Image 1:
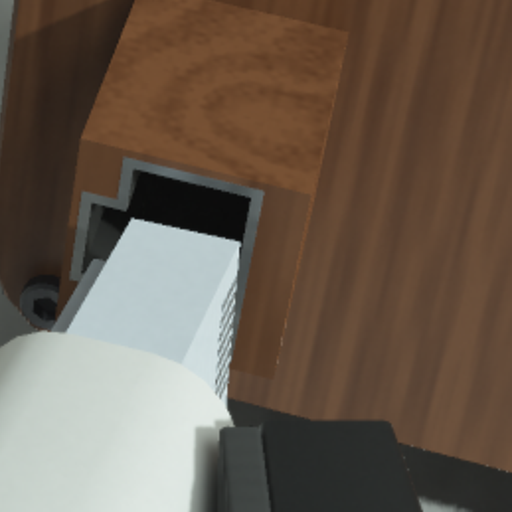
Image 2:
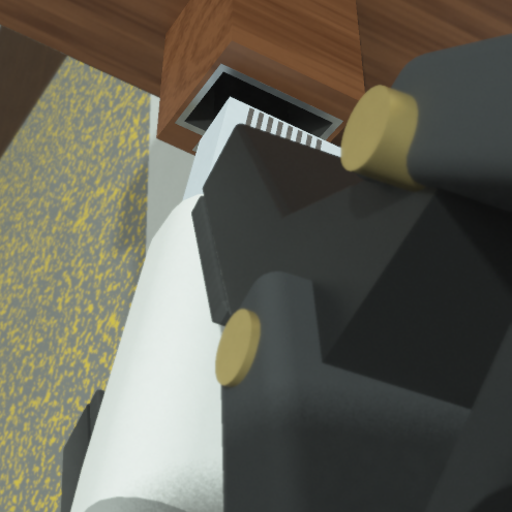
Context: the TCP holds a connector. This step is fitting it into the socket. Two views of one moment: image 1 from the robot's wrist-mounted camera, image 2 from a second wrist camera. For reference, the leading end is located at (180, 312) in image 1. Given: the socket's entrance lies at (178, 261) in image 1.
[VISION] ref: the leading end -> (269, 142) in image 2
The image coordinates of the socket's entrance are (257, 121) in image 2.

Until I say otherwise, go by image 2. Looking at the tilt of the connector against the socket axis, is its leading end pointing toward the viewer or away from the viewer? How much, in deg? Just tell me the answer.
0.6° toward
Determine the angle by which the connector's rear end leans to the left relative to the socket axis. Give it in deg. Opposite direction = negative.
+8.9
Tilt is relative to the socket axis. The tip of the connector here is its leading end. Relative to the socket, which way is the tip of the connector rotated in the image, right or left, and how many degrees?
Right, 8.9 degrees
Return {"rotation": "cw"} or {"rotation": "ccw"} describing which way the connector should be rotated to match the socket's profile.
{"rotation": "cw"}
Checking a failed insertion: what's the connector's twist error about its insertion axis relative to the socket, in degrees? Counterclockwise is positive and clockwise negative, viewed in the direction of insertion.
5.7°
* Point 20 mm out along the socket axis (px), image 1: (106, 498)
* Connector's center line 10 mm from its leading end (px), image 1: (132, 406)
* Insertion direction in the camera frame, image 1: [0.25, -0.43, 0.86]
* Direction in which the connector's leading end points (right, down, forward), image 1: [0.33, -0.30, 0.90]
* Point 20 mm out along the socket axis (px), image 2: (257, 271)
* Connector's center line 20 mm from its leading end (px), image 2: (233, 299)
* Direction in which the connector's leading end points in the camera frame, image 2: [0.31, -0.71, 0.63]
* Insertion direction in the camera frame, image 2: [0.16, -0.71, 0.68]
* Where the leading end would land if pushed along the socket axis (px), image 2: (269, 118)
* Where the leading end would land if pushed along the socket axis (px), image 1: (191, 274)
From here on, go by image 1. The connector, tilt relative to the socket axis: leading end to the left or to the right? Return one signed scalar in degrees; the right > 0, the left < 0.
+6.0
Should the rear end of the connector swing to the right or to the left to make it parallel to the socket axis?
Right
